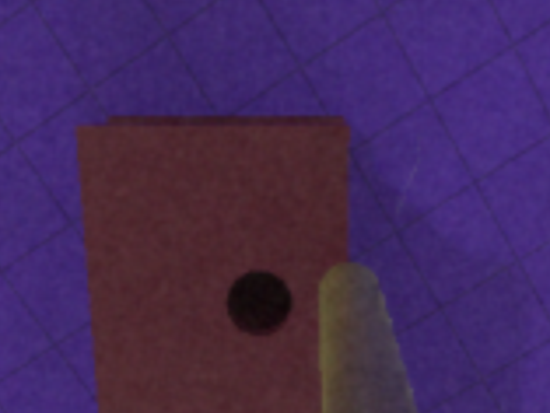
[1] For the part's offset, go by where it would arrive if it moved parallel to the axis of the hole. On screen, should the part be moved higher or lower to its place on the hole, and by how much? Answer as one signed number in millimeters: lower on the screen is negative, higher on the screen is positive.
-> -4.4 mm
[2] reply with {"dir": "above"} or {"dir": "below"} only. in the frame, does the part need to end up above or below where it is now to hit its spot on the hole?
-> {"dir": "below"}
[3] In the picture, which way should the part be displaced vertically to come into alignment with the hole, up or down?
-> Down
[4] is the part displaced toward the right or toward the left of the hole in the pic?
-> toward the right
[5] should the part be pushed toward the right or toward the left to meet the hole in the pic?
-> toward the left
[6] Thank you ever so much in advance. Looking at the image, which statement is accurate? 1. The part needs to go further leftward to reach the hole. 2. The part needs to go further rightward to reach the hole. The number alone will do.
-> 1
